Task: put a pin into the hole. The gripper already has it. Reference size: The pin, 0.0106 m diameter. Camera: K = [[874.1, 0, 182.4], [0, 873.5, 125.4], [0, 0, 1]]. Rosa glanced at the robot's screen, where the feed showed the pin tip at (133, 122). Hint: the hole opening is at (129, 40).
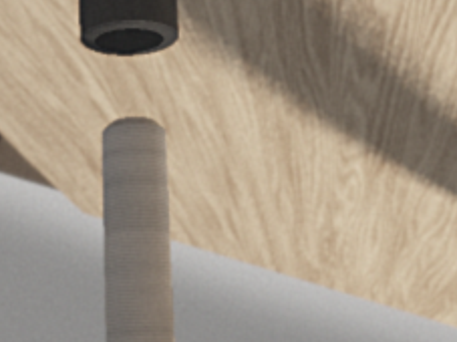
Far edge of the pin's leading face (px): (133, 128)
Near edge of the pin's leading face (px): (133, 116)
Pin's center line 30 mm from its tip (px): (139, 308)
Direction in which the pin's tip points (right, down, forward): [-0.04, -0.96, 0.27]
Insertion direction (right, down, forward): [-0.05, -0.97, 0.24]
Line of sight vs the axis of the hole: 70.1 degrees
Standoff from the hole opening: 10.9 mm
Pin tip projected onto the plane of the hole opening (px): (130, 59)
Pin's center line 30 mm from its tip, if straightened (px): (140, 308)

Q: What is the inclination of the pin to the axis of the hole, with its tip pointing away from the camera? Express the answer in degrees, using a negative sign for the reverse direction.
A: 1.6

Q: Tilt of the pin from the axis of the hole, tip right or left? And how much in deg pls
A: Right, 0.5 degrees

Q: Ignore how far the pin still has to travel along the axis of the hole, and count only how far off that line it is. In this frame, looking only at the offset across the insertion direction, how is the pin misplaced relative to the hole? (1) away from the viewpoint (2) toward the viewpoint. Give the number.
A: 1

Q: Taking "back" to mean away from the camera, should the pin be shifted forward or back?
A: forward
